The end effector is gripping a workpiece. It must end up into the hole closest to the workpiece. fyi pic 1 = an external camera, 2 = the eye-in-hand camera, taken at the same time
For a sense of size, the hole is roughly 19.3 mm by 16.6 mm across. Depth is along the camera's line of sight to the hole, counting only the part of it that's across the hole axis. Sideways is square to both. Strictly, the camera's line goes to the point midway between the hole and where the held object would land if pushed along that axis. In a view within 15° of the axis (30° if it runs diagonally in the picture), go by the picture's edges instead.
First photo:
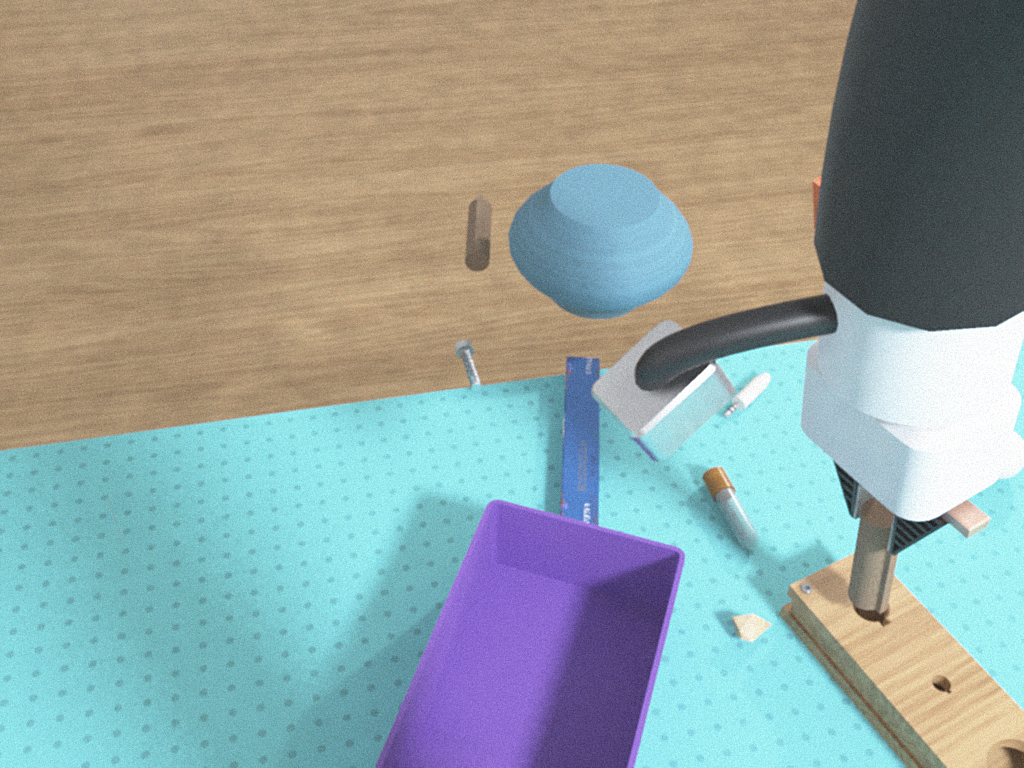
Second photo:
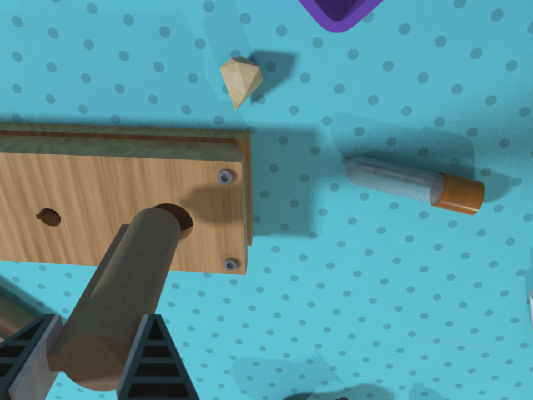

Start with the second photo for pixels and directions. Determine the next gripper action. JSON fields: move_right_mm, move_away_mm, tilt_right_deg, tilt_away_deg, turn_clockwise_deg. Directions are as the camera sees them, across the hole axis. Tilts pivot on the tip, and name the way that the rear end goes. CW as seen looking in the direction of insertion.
{"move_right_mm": 3.5, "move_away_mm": 6.7, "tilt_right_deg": -2, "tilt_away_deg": 8, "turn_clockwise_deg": 0}
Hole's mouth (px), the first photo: [870, 605]
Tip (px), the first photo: [866, 595]
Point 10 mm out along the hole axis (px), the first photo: [876, 593]
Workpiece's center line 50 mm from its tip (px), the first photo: [878, 527]
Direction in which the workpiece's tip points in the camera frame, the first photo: [0.12, 0.72, 0.69]
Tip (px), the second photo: [155, 229]
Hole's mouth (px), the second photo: [170, 223]
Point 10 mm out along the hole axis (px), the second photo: [162, 240]
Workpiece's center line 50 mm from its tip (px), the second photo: [111, 332]
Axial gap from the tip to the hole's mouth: 14.4 mm
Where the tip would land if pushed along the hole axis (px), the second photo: [167, 206]
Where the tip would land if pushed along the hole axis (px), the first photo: [858, 612]
